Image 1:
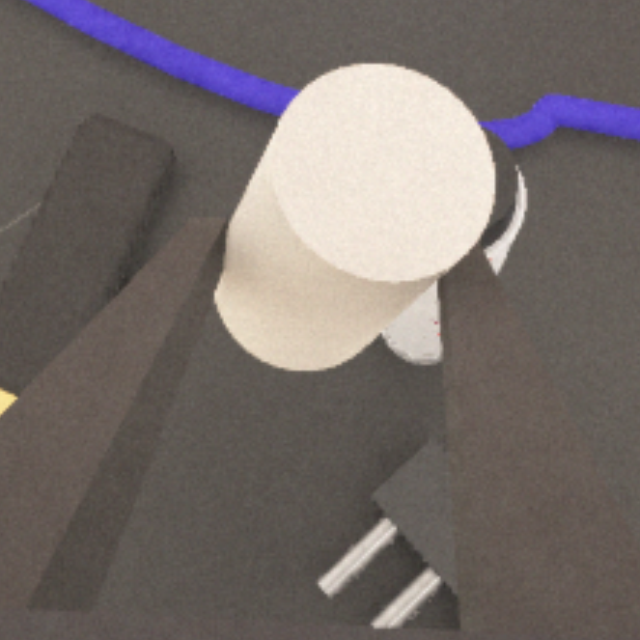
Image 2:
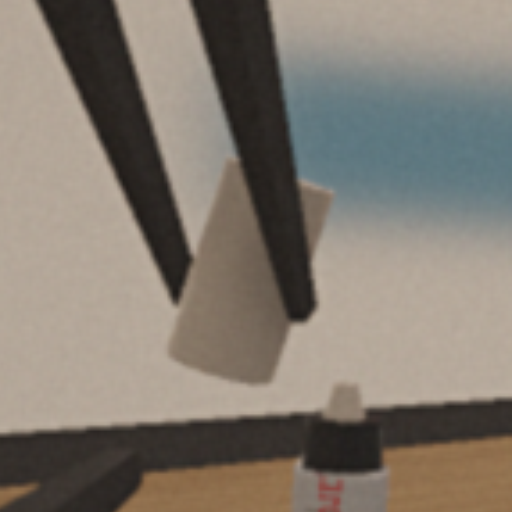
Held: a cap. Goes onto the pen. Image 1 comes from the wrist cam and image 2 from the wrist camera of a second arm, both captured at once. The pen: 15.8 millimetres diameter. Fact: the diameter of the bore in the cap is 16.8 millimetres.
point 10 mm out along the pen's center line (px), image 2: (349, 331)
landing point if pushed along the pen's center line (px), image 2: (219, 380)
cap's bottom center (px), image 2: (219, 366)
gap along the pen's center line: 2.7 mm

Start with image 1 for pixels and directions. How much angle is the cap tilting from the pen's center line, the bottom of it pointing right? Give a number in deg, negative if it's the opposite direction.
-14.1

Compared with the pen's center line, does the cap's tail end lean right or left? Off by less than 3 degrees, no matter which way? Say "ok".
right
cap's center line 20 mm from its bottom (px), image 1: (342, 227)
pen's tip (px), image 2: (346, 383)

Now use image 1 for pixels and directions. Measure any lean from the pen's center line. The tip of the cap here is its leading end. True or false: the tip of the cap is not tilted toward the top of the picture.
True

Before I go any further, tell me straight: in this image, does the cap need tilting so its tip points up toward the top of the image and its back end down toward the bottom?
Yes
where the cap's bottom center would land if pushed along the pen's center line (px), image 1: (303, 285)
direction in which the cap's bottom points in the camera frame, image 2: [-0.33, 0.94, 0.11]
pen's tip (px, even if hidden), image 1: (463, 163)
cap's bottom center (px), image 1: (302, 281)
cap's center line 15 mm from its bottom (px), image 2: (244, 289)

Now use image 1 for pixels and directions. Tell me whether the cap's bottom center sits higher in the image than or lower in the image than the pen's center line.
lower

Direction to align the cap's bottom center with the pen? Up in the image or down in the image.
up
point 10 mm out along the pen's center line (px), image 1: (469, 139)
